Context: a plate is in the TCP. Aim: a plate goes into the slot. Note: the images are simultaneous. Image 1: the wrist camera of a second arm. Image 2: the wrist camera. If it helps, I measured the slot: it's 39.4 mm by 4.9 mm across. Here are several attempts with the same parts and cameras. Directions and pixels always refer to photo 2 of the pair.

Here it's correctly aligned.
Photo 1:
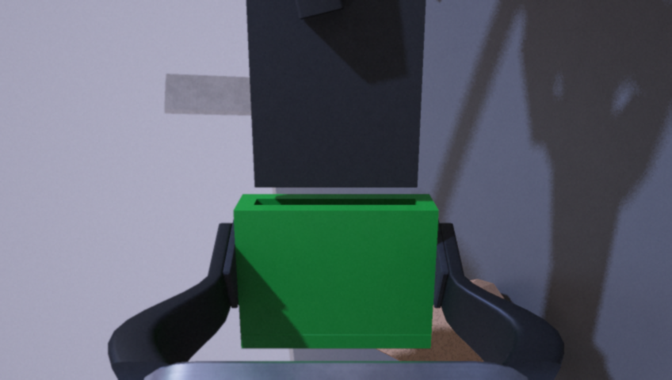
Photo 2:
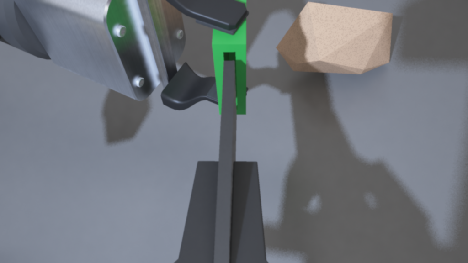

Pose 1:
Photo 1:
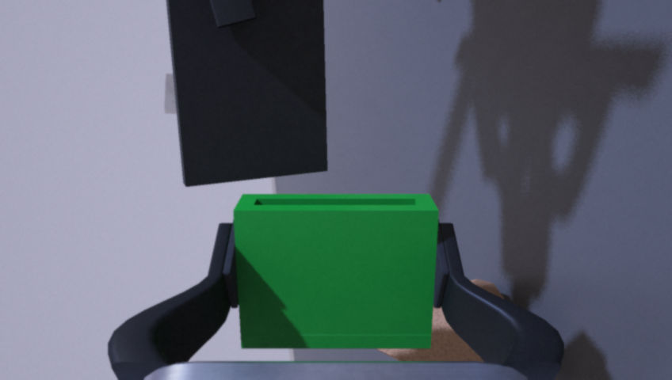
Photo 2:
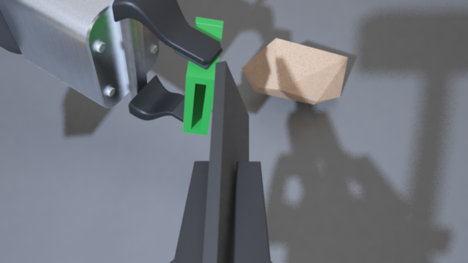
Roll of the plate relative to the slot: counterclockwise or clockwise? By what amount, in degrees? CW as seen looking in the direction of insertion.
counterclockwise, 24 deg
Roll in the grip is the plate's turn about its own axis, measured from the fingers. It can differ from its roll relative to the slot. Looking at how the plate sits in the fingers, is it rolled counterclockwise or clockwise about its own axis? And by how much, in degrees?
counterclockwise, 14 deg
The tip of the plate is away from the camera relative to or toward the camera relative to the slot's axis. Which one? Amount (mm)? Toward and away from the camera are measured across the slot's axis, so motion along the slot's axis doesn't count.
toward, 20 mm
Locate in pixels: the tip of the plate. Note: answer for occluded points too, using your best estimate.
[233, 91]
